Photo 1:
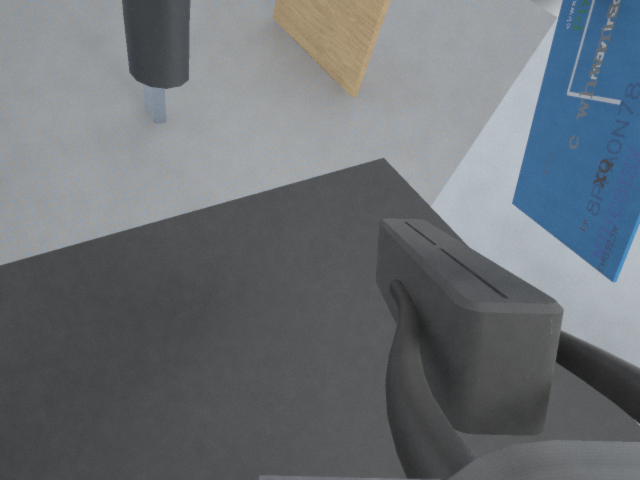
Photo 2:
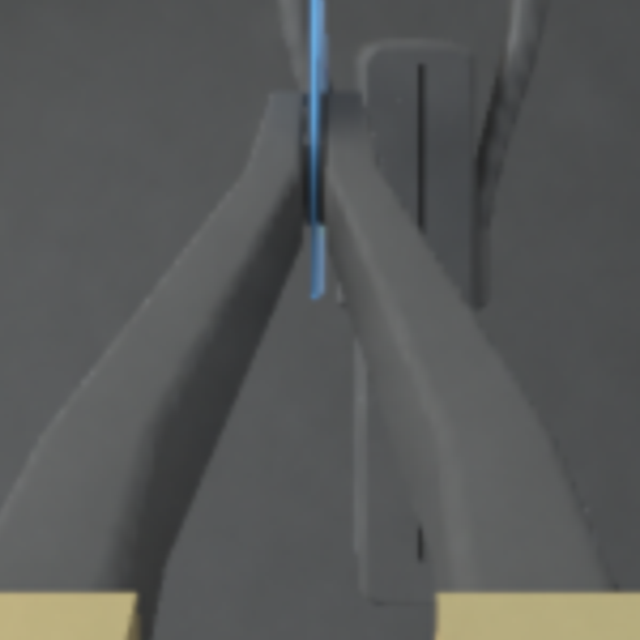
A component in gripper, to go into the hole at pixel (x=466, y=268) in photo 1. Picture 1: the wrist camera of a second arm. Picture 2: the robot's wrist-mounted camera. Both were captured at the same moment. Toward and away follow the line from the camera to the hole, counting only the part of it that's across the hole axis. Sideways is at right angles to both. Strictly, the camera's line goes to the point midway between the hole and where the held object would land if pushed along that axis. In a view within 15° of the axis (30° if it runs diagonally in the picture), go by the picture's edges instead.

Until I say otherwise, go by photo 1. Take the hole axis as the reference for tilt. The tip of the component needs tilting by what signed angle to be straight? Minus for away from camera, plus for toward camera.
+12°

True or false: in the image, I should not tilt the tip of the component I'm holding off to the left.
True

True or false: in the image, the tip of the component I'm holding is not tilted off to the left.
False

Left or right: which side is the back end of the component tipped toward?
Right

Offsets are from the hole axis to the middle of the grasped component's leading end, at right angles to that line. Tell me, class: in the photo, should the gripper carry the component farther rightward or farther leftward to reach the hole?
It should carry it farther leftward.

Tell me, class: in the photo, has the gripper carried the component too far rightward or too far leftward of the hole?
It has carried it too far rightward.

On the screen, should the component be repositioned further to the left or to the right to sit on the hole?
It should be repositioned further to the left.
